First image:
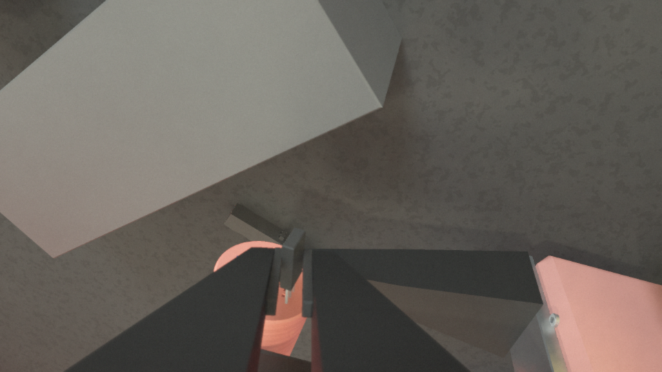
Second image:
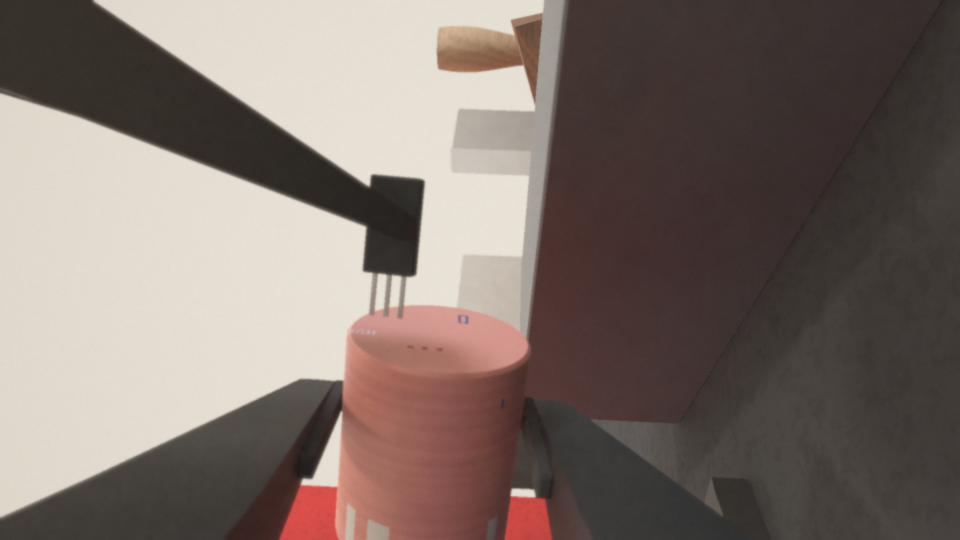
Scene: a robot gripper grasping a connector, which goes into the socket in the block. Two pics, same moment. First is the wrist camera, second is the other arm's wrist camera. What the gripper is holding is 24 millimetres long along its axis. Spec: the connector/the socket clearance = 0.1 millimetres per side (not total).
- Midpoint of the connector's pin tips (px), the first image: (289, 296)
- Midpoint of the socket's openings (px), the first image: (285, 289)
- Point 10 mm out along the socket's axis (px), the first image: (293, 269)
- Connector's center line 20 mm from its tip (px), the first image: (293, 248)
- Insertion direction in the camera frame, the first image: [-0.30, 0.76, 0.57]
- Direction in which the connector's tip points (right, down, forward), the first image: [-0.10, 0.81, 0.58]
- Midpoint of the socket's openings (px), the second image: (425, 348)
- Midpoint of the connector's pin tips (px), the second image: (385, 316)
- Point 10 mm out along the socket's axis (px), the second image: (430, 294)
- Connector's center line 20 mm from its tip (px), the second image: (396, 200)
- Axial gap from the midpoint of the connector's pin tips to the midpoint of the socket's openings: 5.8 mm
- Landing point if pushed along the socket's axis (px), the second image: (383, 347)
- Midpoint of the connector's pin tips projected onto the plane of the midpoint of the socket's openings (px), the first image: (285, 308)
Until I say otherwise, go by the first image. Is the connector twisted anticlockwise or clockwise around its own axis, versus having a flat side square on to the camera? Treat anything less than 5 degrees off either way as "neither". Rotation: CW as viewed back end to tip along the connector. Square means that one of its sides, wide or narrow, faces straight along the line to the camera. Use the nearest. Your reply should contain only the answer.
Clockwise
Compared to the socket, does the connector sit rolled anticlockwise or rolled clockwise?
Clockwise
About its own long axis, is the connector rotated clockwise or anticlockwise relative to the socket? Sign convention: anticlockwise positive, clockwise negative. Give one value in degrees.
-12
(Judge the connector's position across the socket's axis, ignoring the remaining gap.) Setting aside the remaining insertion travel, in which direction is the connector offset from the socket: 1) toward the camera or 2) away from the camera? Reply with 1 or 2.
1
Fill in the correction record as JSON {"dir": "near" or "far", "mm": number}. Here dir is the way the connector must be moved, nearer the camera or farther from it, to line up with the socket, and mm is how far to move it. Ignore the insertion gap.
{"dir": "far", "mm": 7.1}
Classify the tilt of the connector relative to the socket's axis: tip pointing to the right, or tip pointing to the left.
Right
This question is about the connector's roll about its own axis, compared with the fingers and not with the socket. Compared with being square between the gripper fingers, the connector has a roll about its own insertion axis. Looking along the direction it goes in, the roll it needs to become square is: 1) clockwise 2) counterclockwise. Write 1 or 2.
2
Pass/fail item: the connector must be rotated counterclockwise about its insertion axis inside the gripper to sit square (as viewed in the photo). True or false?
True
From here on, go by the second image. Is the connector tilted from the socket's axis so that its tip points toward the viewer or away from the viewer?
Toward
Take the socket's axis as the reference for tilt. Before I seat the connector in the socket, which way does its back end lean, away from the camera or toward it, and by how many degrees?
Away from the camera, by 12 degrees.
